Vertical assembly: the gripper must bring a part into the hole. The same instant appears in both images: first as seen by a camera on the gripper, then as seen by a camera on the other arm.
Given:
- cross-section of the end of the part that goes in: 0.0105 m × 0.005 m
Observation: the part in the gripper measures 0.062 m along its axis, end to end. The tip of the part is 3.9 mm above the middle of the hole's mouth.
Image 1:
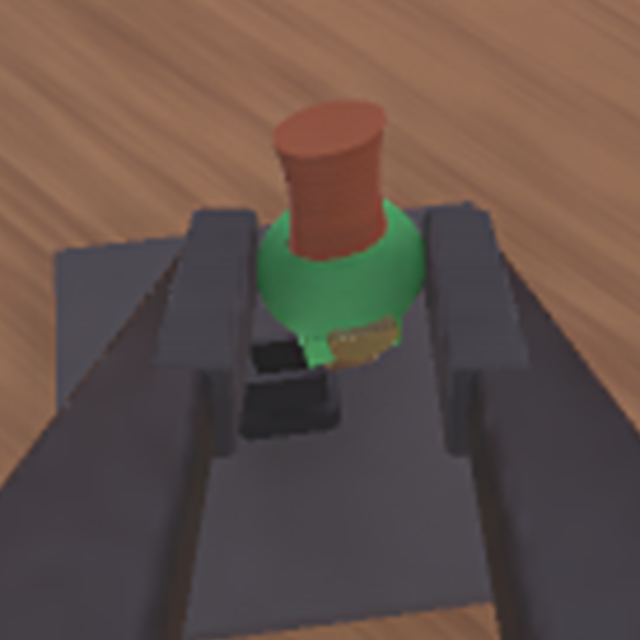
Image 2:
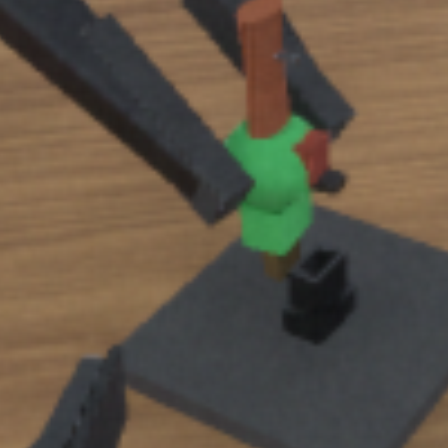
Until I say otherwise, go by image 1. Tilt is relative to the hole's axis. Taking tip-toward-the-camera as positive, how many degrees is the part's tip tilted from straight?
-2 degrees
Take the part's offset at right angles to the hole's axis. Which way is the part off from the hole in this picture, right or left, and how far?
Right, 11 mm
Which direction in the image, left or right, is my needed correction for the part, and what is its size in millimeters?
Left, 11 mm
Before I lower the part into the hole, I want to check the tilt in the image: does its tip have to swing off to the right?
No
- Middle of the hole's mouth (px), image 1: (281, 356)
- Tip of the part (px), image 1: (348, 353)
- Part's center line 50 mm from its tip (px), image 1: (334, 182)
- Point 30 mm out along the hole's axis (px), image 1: (270, 259)
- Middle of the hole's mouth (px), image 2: (317, 261)
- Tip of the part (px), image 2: (281, 268)
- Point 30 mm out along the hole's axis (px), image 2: (312, 152)
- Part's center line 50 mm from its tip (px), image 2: (264, 65)
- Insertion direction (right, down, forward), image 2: [0.02, 0.70, 0.72]
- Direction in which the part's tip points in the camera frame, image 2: [0.03, 0.72, 0.69]
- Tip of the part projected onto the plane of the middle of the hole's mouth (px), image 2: (282, 281)
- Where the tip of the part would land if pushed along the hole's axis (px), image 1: (348, 364)
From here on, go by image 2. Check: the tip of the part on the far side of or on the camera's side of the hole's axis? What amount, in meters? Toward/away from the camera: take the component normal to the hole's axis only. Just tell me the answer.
Camera's side, 0.007 m
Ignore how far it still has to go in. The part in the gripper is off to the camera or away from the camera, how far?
To the camera, 7 mm.
